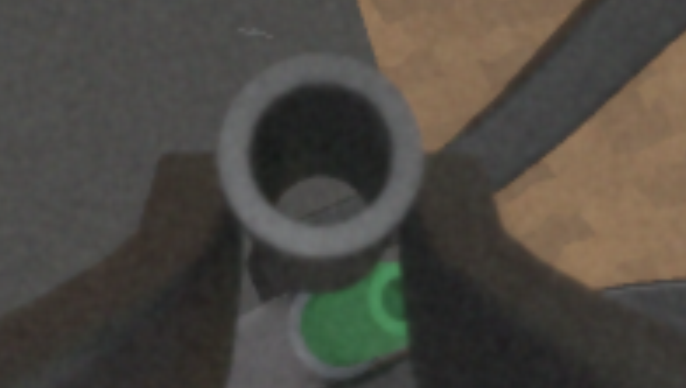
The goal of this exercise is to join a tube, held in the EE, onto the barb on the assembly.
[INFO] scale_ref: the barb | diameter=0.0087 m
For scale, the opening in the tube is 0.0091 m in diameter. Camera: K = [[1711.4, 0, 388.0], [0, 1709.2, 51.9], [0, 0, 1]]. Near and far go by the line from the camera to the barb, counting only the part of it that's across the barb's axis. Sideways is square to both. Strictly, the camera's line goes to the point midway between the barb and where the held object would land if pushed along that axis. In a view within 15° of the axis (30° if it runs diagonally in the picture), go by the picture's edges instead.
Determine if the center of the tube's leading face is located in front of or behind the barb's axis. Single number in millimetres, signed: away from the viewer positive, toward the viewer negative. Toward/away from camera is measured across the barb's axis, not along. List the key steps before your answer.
Leading end at [321, 225], barb at [401, 299]
Gap along the axis ≈ 3.8 mm
Pushed straight on, it lands at [307, 233]
Its miss has a component of 55.6 px toward the viewer
Scale that way ≈ 9.82 px/mm
Offset = 55.6 / 9.82 = 5.7 mm
Answer: -5.7
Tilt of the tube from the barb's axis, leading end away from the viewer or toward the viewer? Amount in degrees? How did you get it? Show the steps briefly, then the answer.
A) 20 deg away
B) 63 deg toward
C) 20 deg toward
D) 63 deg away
Leading end at [321, 225]
50 mm back along its center line: [321, 158]
If it were straight, that would be at [570, 79]
The difference has a component of 236.3 px toward the viewer
At about 13.75 px/mm, that's 236.3 / 13.75 = 17.2 mm
Its tail end leans asin(17.2 / 50) = 20° that way, so its leading end points away from the viewer
Answer: A
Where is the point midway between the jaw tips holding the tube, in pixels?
[321, 213]
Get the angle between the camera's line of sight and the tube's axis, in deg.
5 deg
